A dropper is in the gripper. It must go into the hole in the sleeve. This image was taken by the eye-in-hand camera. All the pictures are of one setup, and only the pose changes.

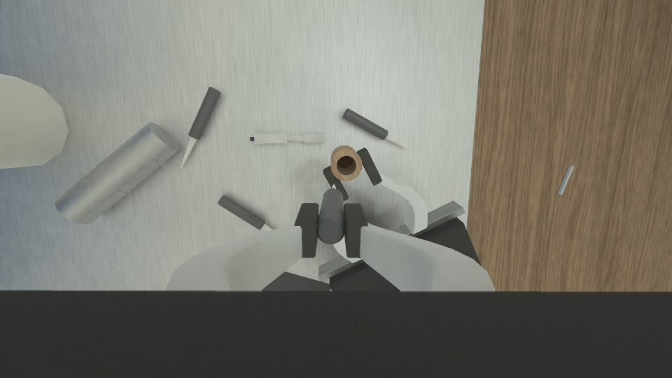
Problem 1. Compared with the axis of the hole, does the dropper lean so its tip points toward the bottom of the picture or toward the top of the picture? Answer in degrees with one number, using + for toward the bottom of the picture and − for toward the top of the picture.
0
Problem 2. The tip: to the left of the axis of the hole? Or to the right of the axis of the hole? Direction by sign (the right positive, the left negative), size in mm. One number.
-8.8
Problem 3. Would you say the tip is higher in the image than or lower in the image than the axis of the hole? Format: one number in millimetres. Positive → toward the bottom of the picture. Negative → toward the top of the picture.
11.6
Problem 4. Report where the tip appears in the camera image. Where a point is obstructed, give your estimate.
(333, 185)

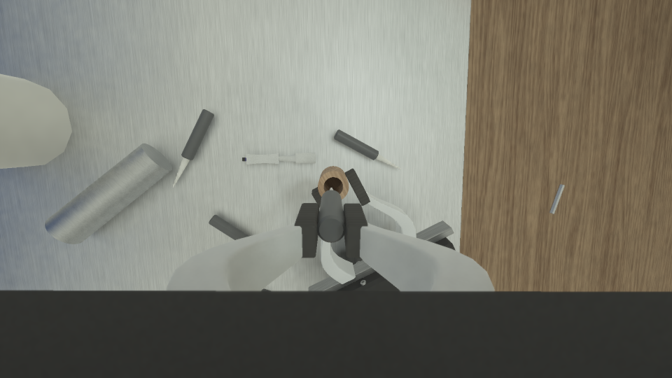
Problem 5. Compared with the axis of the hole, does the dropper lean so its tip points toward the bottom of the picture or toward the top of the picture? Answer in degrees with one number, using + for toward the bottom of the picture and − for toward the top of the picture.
-1
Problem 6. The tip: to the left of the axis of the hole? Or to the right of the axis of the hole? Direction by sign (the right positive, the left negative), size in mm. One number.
-1.4
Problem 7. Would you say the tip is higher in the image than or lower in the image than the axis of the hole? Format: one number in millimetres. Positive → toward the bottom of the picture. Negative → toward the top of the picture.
-0.5
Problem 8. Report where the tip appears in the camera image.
(331, 188)

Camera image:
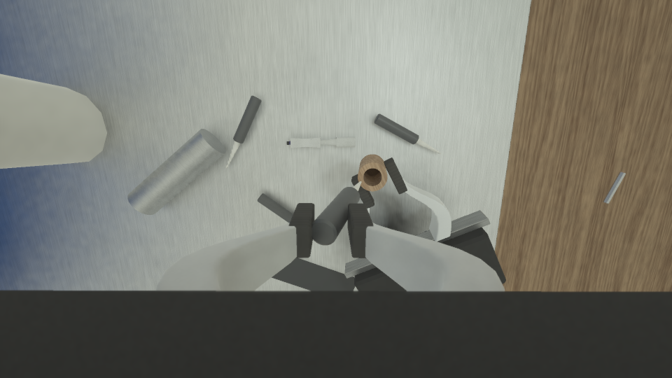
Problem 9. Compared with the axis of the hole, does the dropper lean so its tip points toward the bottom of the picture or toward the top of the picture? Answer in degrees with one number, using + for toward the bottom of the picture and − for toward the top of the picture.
1
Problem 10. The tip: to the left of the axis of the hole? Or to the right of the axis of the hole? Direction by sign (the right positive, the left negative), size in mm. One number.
-8.2
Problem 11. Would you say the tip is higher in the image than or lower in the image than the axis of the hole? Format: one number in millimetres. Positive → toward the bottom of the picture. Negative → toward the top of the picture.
-3.0
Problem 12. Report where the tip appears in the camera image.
(360, 182)
